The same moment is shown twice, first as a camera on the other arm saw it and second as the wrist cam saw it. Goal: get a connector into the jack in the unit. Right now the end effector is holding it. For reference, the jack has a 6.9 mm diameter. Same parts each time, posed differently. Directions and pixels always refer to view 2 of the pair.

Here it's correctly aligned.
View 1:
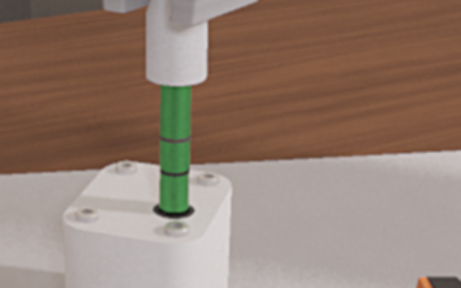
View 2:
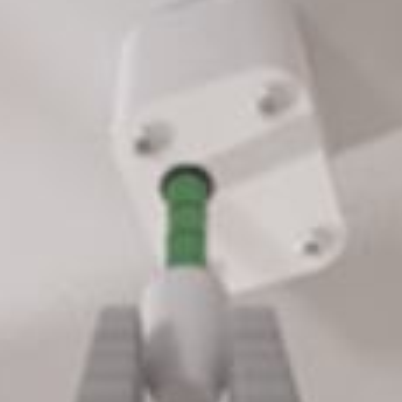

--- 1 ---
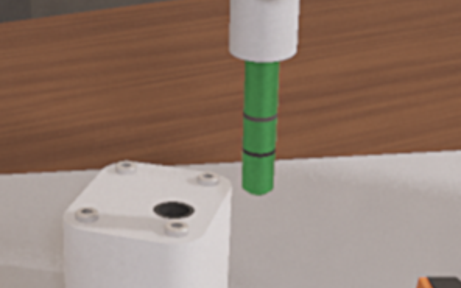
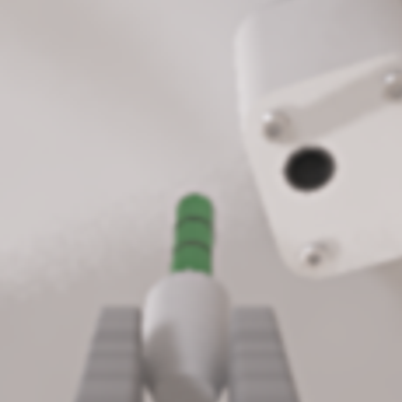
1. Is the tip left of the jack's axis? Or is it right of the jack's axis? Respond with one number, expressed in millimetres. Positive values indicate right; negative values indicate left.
-19
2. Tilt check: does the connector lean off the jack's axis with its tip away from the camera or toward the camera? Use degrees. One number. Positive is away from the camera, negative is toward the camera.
5
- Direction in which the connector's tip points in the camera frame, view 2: [0.06, -0.63, 0.78]
